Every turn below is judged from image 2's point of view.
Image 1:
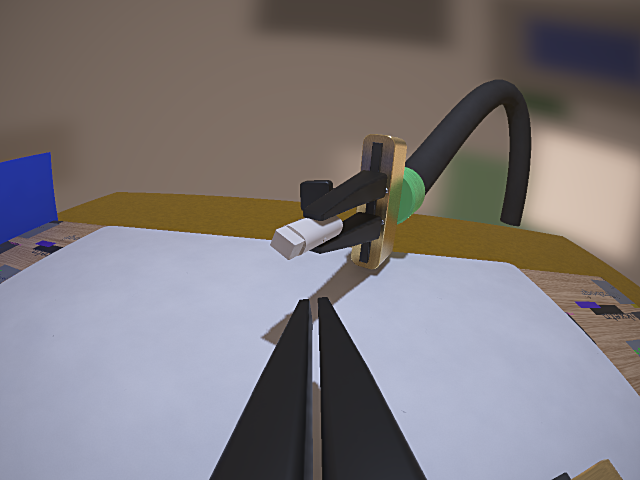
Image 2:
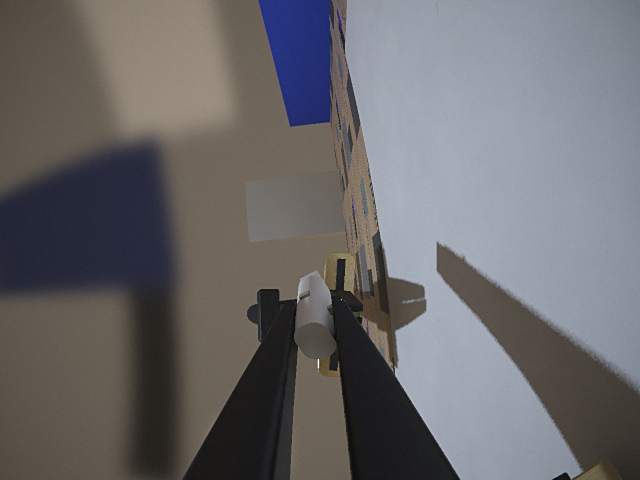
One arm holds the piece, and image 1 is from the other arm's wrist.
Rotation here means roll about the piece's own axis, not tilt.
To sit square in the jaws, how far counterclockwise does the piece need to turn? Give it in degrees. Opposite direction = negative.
-22
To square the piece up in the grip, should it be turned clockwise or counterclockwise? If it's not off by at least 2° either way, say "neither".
clockwise
